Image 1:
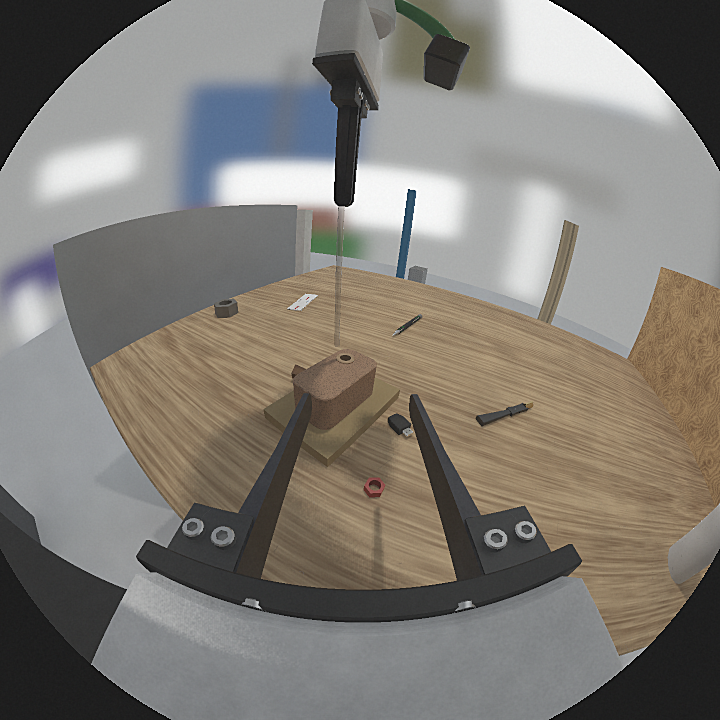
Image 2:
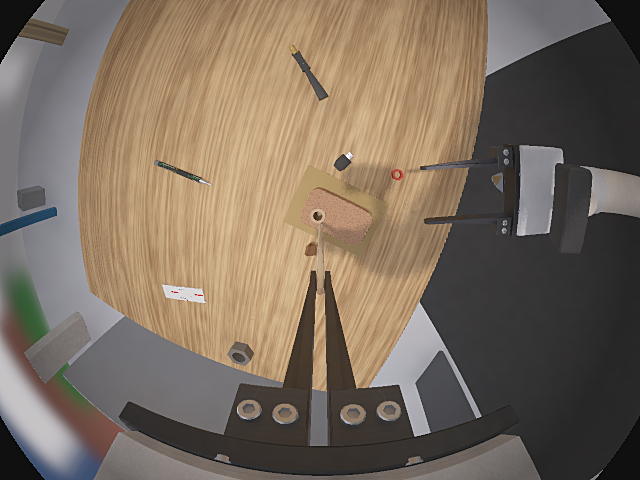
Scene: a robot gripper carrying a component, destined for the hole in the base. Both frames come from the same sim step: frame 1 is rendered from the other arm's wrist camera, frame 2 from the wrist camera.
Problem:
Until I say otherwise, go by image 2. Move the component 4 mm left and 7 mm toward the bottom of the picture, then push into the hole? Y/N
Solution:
No. That move goes the wrong way. Swing the component's tail end 2.6 degrees left, pivoting on its tip. Move the component 4 mm left and 7 mm toward the top of the picture. Then guide it straight in.
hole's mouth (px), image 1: (345, 357)
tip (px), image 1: (336, 345)
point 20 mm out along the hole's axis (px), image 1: (347, 337)
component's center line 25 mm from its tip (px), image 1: (337, 319)
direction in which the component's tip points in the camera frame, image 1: [-0.06, 0.82, 0.57]
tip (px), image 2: (320, 225)
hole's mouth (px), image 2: (317, 216)
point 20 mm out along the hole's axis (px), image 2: (316, 220)
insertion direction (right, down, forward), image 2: [0.05, -0.29, 0.96]
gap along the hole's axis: 13 mm
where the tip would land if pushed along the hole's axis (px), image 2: (321, 223)
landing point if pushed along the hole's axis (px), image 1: (336, 358)
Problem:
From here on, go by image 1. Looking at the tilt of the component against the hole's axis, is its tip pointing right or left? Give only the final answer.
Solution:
right
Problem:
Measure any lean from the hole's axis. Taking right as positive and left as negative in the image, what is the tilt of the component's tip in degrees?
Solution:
1.9°
